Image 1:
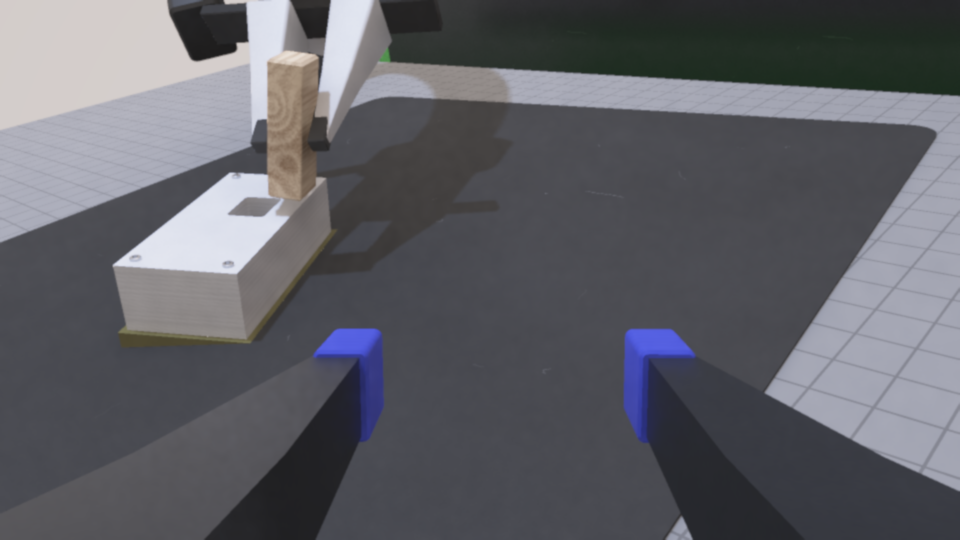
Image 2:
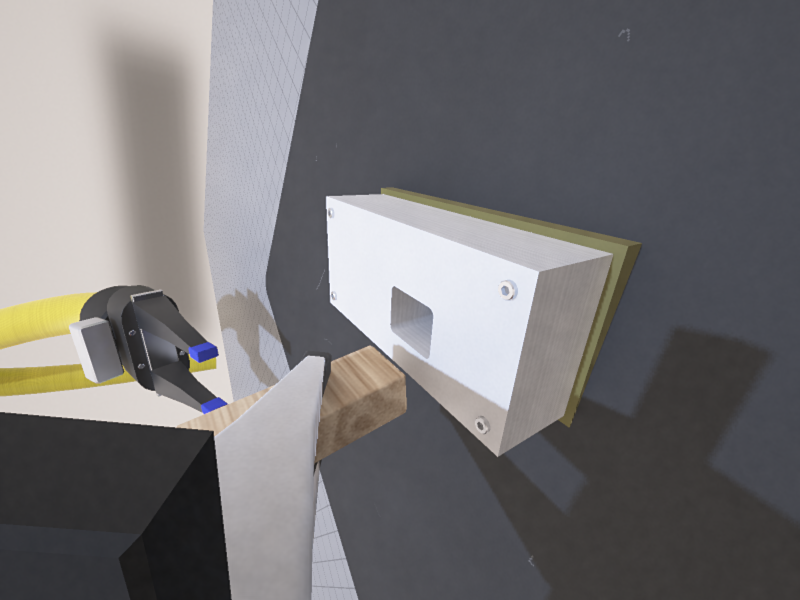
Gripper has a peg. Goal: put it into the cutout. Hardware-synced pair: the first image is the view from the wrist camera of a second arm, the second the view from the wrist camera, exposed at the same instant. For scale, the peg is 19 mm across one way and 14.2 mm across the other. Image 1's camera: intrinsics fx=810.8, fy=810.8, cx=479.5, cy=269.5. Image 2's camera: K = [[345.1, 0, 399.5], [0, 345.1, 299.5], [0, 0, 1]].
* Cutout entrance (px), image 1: (254, 206)
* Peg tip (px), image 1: (292, 192)
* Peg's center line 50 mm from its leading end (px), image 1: (293, 69)
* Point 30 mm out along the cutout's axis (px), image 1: (245, 136)
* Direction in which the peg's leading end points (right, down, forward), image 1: [-0.10, 0.90, 0.43]
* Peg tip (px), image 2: (389, 376)
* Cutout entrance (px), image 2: (409, 321)
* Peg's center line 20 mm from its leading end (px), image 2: (329, 405)
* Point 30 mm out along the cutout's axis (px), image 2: (311, 347)
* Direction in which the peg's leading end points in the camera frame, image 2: [0.82, -0.29, 0.49]
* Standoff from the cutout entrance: 7 mm
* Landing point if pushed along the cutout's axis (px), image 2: (408, 369)
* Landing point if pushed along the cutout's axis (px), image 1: (294, 207)

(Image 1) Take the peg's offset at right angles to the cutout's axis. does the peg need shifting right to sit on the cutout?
no

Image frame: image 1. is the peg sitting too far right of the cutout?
yes

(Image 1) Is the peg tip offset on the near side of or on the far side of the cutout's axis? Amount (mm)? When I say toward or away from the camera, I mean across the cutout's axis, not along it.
Near side, 6 mm

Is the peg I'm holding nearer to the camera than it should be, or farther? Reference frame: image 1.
It's nearer than it should be.

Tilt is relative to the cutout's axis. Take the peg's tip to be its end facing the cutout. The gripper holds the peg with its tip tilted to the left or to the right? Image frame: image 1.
The tip is tilted to the left.
